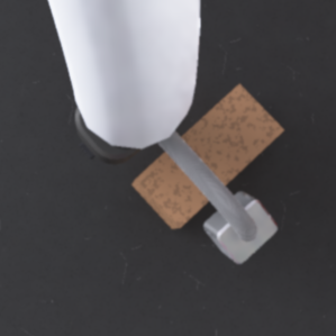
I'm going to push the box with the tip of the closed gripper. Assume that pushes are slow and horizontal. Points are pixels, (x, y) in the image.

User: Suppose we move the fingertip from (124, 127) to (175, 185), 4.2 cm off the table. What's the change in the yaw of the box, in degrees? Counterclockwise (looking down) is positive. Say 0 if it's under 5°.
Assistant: 25
